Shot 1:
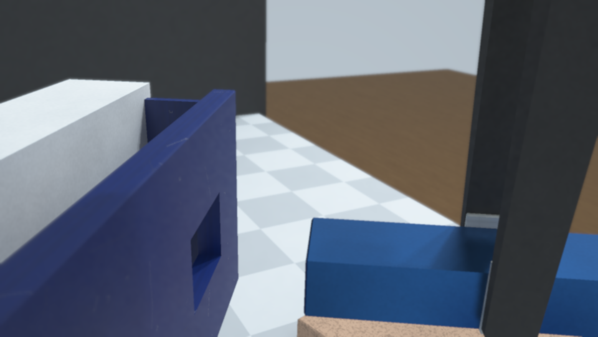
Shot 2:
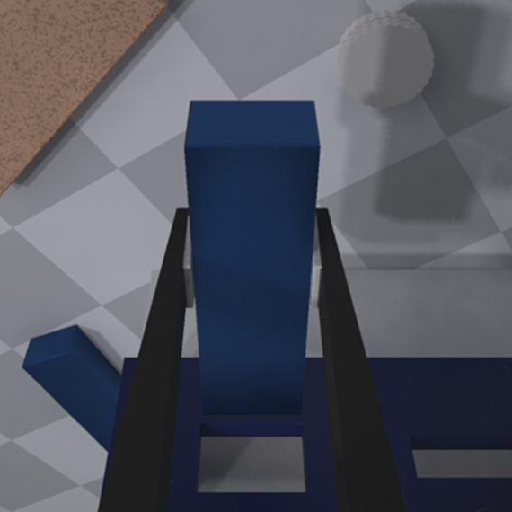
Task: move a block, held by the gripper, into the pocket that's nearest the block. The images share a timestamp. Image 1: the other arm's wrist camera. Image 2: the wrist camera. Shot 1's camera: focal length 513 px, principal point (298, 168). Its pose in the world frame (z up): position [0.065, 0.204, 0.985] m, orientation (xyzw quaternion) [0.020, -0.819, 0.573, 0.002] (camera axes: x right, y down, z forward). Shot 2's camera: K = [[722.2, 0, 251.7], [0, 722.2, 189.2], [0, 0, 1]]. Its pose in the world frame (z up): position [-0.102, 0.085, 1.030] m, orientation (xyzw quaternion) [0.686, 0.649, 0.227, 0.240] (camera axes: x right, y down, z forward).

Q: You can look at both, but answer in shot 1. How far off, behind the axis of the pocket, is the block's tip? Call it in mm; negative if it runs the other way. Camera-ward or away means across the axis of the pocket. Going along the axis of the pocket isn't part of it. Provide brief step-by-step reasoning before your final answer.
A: Shot 1: tip at (307, 263), pocket at (207, 249)
Shot 2: tip at (252, 389), pocket at (251, 456)
Let g be the gap along the axis, d the offset away from shot 1's camera, and s the offset downward in shot 1
s ≈ 2.2 mm
In shot 1 it looks 28.4 mm out along the axis: 0.97 g + 0.23 d = 28.4
In shot 2 it looks 0.2 mm across the axis (right is positive): -0.86 d + 0.5 s = 0.2
Solving: g = 29.0 mm, d = 1.0 mm
Answer: 1.0
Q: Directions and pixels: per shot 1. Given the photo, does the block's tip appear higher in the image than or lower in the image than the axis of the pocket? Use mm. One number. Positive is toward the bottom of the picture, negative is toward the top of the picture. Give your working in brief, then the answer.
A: Tip at (307, 263), pocket at (207, 249)
Gap along the axis ≈ 29.0 mm
Pushed straight in, it lands at (208, 256)
Its miss has a component of 7.7 px toward the bottom of the picture
Scale that way ≈ 3.52 px/mm
Offset = 7.7 / 3.52 = 2.2 mm
Answer: 2.2
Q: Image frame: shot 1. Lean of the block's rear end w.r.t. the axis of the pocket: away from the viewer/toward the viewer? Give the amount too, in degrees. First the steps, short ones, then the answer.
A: If it were straight, the block would be seen about 88° from end-on
It's seen about 88° from end-on
Its rear end leans 88 - 88 = 0°
Answer: 0 degrees
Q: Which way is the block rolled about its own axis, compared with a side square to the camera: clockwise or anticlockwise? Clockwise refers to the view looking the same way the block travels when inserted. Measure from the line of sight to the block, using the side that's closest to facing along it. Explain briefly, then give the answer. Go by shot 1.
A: Across its tip, its midline runs from (306, 286) to (308, 239)
Square to the camera, that would run from (305, 291) to (309, 235)
So it's rolled about 31° anticlockwise
Answer: anticlockwise
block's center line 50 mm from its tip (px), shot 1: (486, 275)
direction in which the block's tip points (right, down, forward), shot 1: [-1.00, -0.05, 0.07]
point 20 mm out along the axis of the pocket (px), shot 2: (251, 416)
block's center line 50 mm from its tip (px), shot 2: (252, 257)
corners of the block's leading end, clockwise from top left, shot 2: (208, 366), (296, 366), (298, 414), (205, 414)
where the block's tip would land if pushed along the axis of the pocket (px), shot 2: (252, 448)
